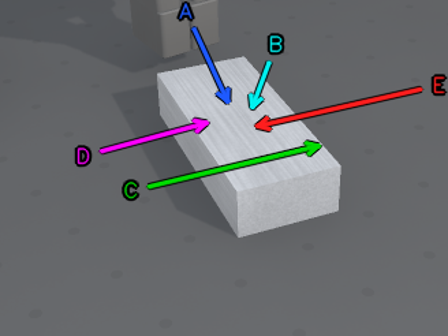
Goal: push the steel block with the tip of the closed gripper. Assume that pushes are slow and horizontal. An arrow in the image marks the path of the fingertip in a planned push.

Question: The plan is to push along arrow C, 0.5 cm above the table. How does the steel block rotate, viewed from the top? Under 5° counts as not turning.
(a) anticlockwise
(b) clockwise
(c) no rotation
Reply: a

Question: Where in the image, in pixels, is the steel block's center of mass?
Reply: (241, 137)

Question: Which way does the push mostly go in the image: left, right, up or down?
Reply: right

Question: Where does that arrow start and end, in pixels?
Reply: From (149, 186) to (318, 146)
